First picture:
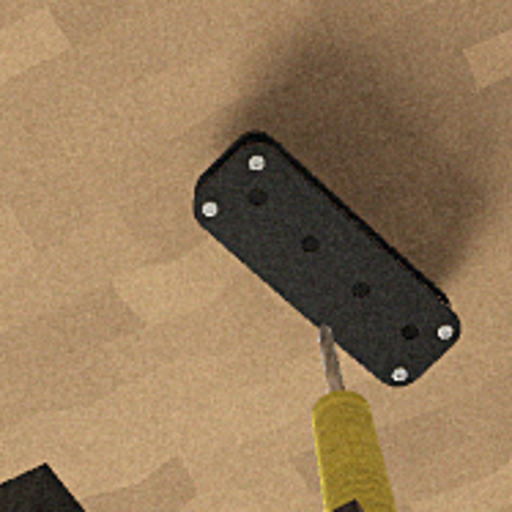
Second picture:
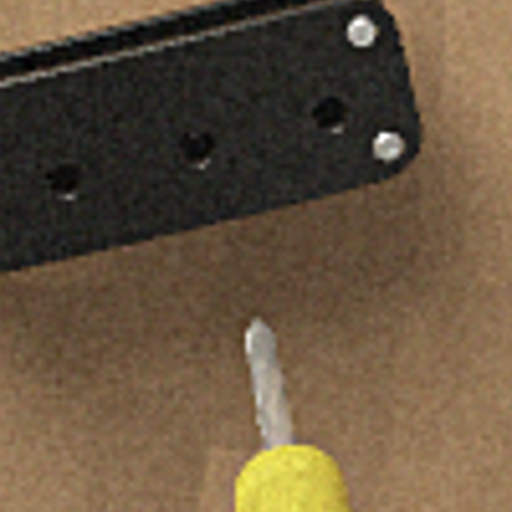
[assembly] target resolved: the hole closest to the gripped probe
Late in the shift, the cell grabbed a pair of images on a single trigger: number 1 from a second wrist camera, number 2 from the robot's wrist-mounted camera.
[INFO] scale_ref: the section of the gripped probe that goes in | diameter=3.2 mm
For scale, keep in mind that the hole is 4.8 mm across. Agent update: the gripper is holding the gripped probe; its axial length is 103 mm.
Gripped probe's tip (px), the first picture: [322, 324]
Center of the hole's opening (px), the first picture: [310, 244]
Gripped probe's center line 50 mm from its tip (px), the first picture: [346, 440]
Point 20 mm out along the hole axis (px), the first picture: [316, 270]
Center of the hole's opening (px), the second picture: [197, 149]
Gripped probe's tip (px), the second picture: [256, 321]
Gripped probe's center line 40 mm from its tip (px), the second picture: [289, 487]
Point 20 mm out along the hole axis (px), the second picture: [204, 195]
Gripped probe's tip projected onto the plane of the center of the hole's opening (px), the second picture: [222, 150]
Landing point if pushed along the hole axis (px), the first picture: [304, 233]
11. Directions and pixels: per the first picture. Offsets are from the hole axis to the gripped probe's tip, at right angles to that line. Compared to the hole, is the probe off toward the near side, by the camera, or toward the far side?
Toward the near side, 3.5 mm.
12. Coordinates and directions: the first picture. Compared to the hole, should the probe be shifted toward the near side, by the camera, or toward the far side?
Toward the far side, 3.5 mm.
